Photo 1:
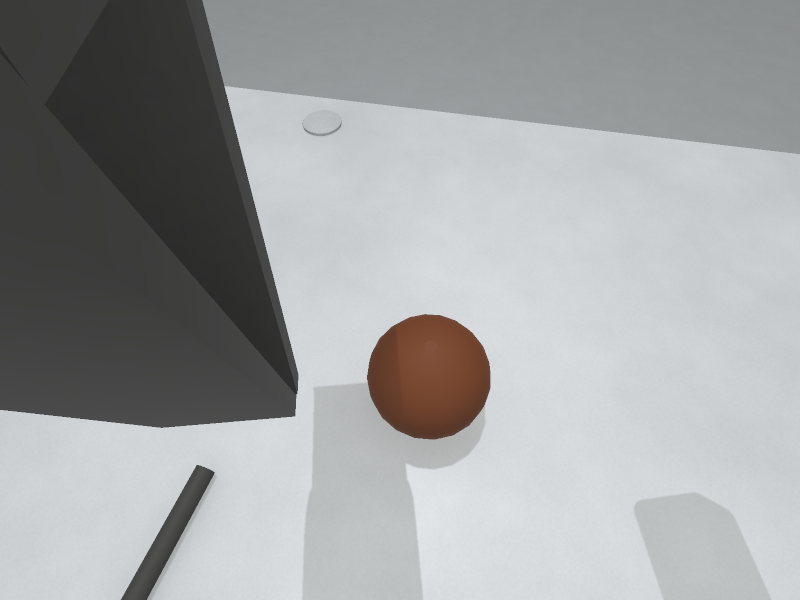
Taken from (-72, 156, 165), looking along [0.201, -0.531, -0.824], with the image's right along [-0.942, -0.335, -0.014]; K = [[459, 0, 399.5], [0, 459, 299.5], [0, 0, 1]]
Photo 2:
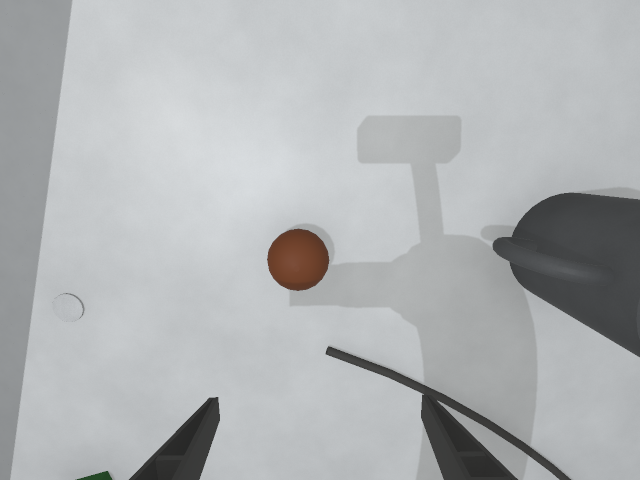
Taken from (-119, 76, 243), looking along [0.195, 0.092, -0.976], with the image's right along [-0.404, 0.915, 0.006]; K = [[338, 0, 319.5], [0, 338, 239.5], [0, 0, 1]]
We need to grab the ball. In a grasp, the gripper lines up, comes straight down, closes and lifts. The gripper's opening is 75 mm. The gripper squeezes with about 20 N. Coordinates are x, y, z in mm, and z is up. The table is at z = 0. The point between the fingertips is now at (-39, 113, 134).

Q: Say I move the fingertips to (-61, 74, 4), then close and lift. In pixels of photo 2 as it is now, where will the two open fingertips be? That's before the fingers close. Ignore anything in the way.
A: (231, 239) and (335, 238)

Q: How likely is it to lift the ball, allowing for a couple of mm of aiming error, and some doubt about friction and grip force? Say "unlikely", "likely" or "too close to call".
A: too close to call

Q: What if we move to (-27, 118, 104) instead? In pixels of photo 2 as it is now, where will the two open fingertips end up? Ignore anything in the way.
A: (240, 387) and (401, 385)
